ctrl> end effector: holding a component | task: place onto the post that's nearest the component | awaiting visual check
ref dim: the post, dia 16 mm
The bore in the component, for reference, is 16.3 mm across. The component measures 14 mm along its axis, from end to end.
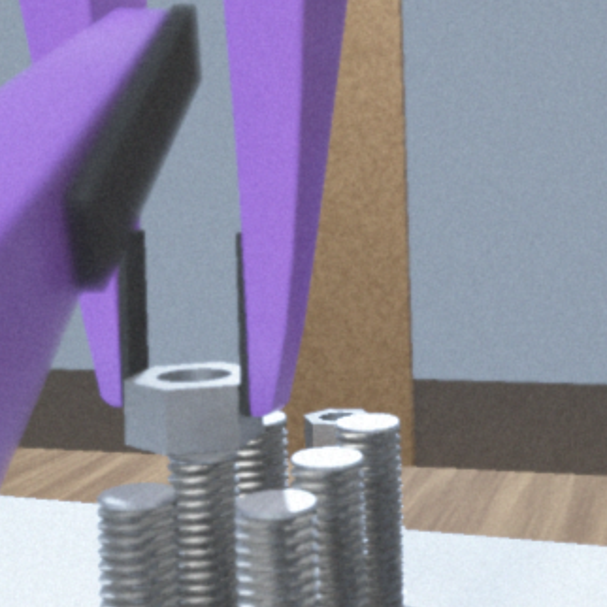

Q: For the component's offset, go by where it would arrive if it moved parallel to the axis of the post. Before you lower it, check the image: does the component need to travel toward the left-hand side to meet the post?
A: No
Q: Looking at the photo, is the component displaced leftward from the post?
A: Yes
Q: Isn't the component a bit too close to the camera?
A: Yes
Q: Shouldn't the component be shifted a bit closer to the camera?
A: No
